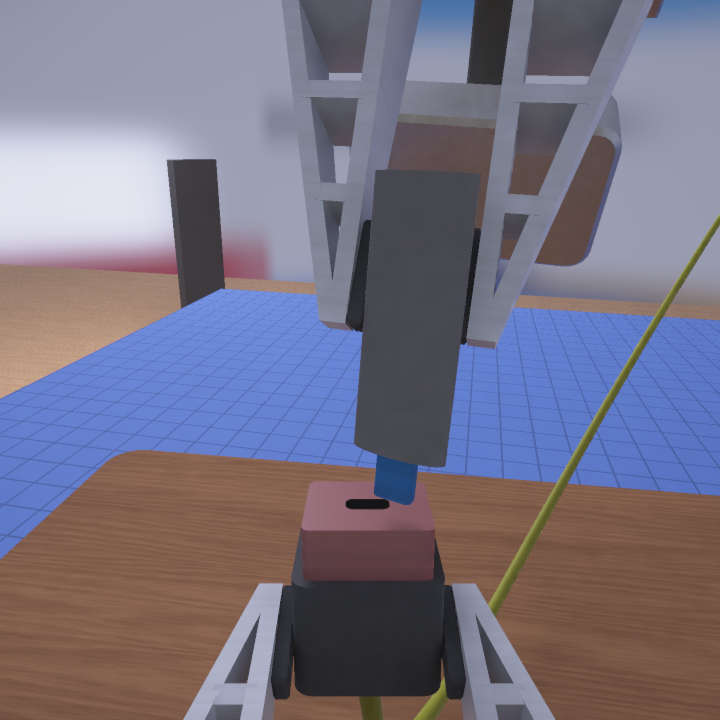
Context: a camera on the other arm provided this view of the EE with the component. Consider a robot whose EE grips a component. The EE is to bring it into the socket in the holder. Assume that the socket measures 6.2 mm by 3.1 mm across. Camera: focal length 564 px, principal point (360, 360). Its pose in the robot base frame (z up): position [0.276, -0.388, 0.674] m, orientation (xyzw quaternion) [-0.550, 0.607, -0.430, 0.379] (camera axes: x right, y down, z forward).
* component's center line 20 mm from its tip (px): (408, 351)
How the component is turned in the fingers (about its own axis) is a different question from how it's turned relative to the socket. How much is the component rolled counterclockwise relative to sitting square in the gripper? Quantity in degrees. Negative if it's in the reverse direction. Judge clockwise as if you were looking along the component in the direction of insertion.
-12
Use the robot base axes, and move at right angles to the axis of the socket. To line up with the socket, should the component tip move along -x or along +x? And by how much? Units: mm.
3.9 mm +x
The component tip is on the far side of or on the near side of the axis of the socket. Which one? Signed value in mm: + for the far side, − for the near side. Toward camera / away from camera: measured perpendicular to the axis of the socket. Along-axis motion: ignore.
-3.4
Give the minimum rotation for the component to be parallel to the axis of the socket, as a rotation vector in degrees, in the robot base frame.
[-4, 1, 1]
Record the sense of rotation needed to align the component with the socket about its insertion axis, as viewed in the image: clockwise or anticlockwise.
anticlockwise
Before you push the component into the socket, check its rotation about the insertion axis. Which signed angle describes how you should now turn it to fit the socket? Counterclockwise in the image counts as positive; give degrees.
+27°
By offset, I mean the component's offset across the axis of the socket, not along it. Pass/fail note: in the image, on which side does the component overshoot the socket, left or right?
Right
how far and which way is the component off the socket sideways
3.6 mm right
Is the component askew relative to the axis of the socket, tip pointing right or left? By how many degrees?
4° left
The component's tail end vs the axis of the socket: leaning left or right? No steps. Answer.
right
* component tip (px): (393, 497)
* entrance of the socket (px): (367, 503)
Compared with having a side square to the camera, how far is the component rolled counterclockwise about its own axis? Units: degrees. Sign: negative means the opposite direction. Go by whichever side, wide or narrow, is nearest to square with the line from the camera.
-21
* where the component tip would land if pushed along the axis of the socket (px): (393, 516)
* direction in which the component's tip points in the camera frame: [-0.08, 0.97, 0.23]
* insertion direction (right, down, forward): [0.00, 0.97, 0.23]
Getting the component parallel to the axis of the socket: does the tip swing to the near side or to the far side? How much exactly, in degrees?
0°
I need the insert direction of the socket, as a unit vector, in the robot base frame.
[-0.12, 0.00, -0.99]
